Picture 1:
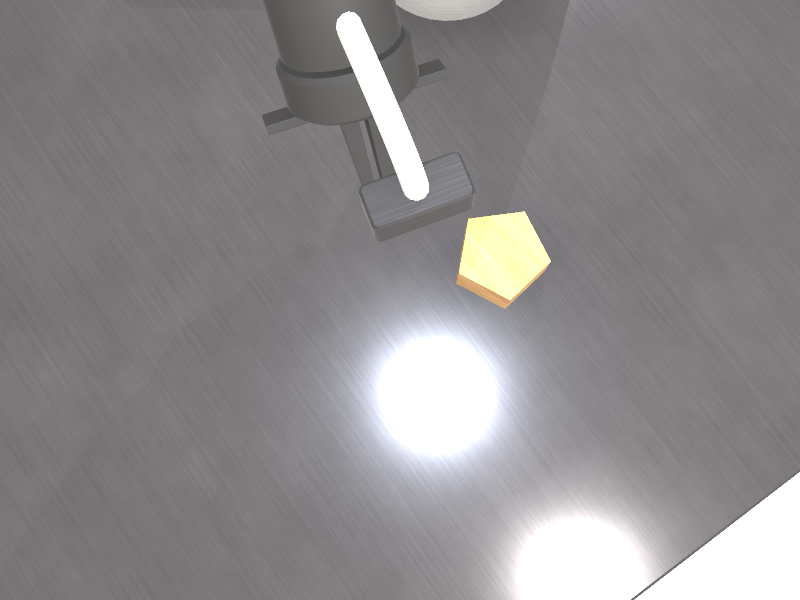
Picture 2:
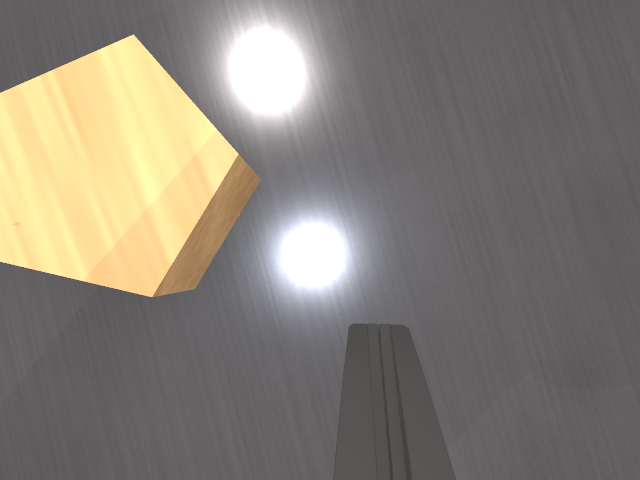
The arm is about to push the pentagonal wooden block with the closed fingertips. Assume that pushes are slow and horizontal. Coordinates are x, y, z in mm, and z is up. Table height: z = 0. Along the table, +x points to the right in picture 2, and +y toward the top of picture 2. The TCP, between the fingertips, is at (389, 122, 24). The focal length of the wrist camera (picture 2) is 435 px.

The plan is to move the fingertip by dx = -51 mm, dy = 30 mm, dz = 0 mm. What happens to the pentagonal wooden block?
It slides along with almost no turn.

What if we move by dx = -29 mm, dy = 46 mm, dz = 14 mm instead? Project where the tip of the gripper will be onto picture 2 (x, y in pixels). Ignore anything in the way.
(239, 110)

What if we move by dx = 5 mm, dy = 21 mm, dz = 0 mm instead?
(397, 238)

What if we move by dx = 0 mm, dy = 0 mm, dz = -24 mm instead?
(369, 317)
